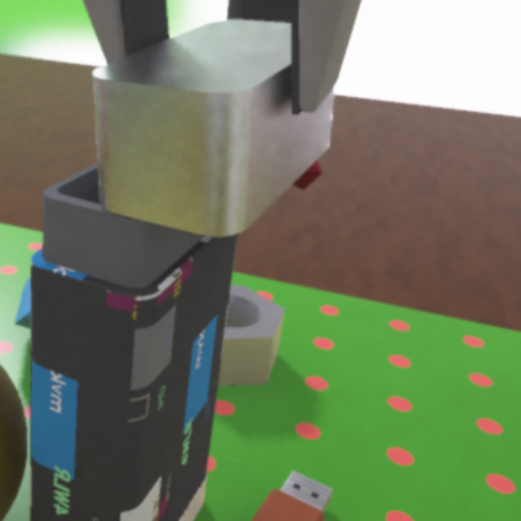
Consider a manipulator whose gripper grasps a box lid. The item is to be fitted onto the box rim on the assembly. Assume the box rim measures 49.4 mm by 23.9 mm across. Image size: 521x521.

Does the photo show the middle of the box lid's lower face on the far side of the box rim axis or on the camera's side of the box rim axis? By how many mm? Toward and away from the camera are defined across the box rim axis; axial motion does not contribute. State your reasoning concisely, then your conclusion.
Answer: Lower end at [222, 171], box rim at [148, 172]
Gap along the axis ≈ 3.2 mm
Pushed straight on, it lands at [221, 186]
Its miss has a component of 6.9 px towards the camera
Scale that way ≈ 1.6 px/mm
Offset = 6.9 / 1.6 = 4.3 mm
=> 4.3 mm to the camera's side
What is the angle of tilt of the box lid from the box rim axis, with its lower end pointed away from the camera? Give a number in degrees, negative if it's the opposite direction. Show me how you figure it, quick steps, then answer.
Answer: If it were straight, the box lid would be seen about 71° from end-on
It's seen about 67° from end-on
Its top leans 71 - 67 = 4° towards the camera, so its lower end points away from the camera
=> 4
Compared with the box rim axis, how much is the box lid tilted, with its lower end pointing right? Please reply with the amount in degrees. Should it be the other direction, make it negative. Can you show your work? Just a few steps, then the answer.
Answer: Lower end at [222, 171]
20 mm back along its center line: [225, 74]
If it were straight, that would be at [234, 73]
The difference has a component of 8.7 px left
At about 5.27 px/mm, that's 8.7 / 5.27 = 1.7 mm
Its top leans asin(1.7 / 20) = 5° that way, so its lower end points right
=> 5
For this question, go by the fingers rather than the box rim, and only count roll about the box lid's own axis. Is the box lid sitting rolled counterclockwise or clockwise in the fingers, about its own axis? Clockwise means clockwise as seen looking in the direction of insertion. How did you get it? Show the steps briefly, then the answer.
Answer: Across its lower end, its midline runs from [160, 159] to [292, 184]
Square in the fingers, that would run from [158, 160] to [294, 183]
So it's rolled about 4° clockwise
=> Clockwise
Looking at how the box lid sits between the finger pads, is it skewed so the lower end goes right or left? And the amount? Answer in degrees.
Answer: 4° left
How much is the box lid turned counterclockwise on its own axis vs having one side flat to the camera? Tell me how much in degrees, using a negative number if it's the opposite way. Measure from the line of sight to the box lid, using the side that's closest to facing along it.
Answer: -25
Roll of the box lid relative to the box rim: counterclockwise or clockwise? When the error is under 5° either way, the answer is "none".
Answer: none
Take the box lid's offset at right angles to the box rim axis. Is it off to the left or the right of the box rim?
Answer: right
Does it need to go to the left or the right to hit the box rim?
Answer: left
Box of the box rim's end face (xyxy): [35, 136, 242, 223]
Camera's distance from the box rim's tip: 14.9 cm
